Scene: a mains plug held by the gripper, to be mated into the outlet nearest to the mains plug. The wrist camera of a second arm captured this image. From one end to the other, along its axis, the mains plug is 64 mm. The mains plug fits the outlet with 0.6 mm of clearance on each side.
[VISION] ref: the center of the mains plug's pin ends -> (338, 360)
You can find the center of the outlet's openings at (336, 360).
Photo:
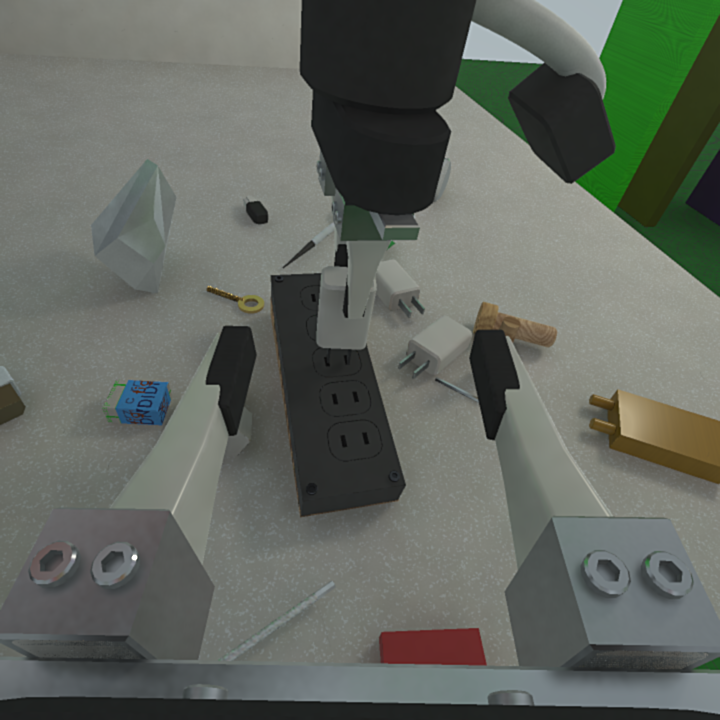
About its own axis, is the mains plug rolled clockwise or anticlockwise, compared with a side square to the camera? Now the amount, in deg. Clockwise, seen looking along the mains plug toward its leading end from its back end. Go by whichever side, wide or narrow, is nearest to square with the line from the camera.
Anticlockwise, 7°

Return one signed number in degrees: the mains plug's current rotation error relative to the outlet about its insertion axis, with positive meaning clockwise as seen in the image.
10

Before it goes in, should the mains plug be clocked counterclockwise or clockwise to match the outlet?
counterclockwise

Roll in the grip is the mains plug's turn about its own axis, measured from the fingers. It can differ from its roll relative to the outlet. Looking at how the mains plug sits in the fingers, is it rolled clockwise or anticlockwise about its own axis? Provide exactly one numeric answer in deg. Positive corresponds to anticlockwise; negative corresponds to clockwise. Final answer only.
-10

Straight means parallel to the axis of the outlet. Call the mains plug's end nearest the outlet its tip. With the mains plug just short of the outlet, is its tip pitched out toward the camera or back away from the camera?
Out toward the camera

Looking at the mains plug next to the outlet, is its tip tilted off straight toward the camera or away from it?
Its tip is tilted off toward the camera.

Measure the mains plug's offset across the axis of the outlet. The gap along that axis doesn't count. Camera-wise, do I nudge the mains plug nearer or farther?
farther

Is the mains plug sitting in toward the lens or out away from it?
in

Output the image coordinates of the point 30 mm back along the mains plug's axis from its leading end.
(342, 324)

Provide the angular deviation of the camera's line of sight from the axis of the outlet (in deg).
38°

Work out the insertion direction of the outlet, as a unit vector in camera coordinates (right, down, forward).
[-0.13, 0.60, 0.79]

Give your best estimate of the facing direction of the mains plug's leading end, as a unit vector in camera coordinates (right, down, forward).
[-0.13, 0.69, 0.71]

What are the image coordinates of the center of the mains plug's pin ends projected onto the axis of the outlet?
(337, 357)

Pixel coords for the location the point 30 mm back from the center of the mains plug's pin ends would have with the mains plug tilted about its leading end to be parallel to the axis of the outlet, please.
(343, 328)

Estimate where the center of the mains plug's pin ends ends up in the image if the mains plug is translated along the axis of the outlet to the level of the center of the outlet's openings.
(337, 362)
